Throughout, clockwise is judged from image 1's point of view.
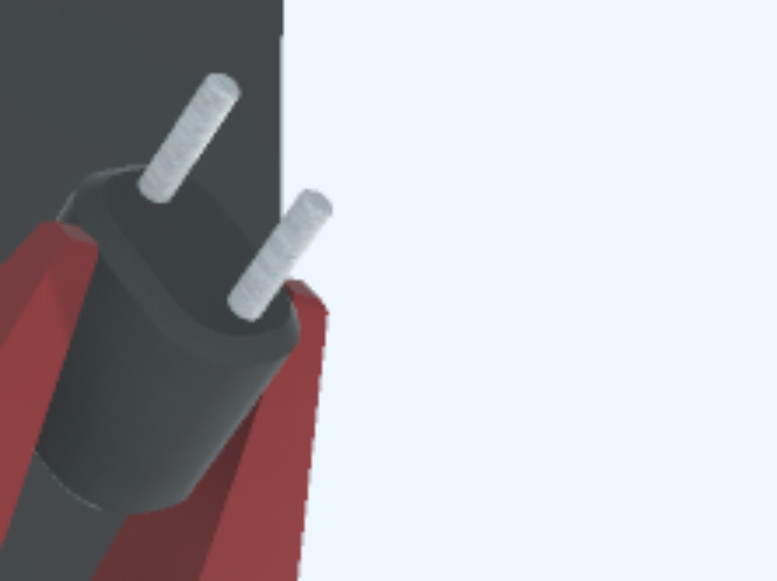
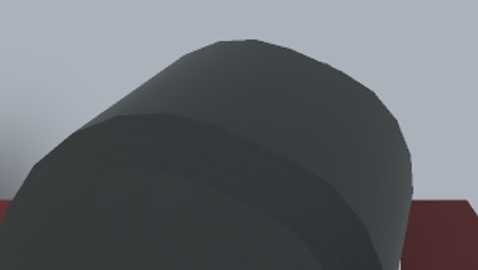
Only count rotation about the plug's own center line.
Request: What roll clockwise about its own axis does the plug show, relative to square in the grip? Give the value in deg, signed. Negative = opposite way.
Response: -23

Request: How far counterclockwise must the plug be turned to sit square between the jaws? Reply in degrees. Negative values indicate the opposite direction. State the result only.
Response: -23
